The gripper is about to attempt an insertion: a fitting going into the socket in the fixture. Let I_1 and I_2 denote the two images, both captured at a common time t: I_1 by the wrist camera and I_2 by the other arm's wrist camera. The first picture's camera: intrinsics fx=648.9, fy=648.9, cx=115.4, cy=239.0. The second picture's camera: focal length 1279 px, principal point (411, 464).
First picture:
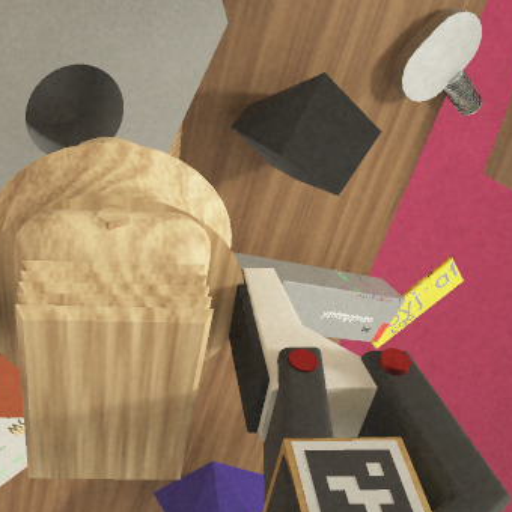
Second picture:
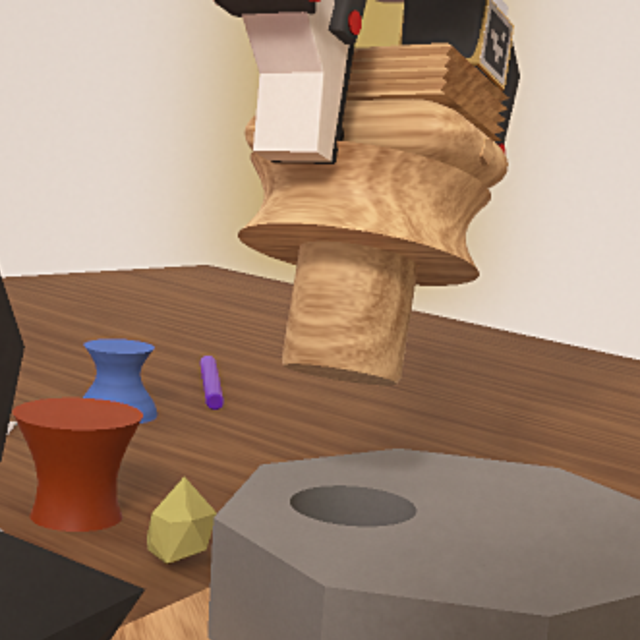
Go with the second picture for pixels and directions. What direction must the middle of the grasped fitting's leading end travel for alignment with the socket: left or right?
right
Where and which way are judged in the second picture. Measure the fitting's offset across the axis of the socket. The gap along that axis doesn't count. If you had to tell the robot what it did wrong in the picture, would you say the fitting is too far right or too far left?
I'd say it's too far left.
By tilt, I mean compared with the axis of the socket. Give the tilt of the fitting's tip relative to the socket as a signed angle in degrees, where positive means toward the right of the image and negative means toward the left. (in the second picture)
-4°
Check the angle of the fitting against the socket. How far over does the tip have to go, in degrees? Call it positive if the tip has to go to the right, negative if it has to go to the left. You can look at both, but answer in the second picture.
+4°
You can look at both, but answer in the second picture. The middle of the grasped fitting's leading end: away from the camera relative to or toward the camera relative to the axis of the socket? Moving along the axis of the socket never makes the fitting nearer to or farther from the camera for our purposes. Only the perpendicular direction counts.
away
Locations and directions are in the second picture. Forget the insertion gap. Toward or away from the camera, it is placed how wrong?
Too far away from the camera
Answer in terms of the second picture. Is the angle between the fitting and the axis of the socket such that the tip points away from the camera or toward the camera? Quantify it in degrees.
toward, 18°
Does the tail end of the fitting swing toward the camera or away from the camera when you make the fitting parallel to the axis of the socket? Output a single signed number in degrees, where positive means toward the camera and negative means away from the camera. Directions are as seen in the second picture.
+18
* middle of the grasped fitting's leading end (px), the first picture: (107, 180)
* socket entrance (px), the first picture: (75, 114)
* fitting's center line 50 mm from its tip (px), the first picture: (108, 332)
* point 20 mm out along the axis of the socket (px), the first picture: (97, 144)
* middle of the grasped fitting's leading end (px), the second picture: (340, 374)
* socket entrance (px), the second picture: (353, 505)
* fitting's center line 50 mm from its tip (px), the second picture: (376, 148)
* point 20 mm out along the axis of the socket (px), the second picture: (360, 417)
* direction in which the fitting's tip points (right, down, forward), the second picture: [-0.15, 0.99, -0.04]
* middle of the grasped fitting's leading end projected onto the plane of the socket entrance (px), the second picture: (330, 498)
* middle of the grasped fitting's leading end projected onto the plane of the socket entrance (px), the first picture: (75, 134)
